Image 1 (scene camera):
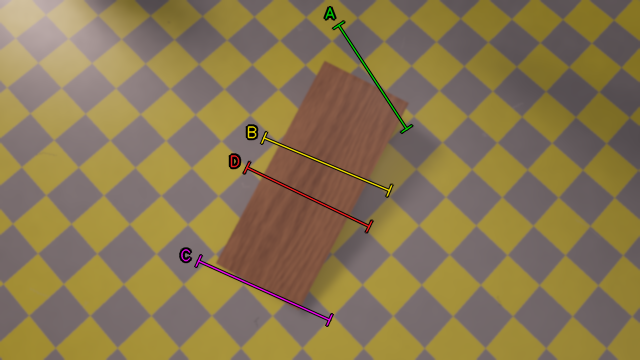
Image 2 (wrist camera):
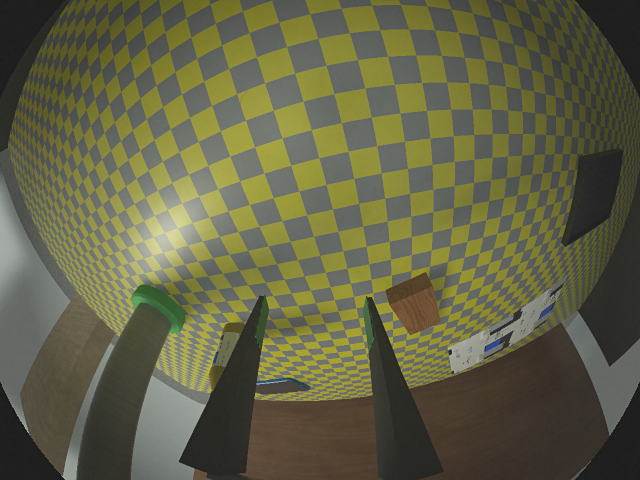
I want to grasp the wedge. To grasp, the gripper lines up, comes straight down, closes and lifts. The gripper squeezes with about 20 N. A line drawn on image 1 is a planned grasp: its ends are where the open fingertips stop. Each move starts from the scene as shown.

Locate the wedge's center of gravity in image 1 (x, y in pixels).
(325, 161)

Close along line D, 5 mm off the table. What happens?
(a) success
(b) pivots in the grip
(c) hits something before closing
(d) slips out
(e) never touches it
a

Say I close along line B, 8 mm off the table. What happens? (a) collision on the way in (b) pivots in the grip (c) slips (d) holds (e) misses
d
